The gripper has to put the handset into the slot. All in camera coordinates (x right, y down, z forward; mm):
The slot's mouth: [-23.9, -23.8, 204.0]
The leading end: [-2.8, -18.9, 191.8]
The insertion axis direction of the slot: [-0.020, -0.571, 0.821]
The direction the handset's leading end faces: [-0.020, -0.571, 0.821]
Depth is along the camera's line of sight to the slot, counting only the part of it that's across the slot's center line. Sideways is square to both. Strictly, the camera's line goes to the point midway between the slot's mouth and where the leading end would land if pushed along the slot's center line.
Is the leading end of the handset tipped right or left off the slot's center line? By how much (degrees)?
0°
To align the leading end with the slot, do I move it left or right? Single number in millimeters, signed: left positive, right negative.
20
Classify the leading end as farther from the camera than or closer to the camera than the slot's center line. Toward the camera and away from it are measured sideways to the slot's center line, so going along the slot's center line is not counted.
closer
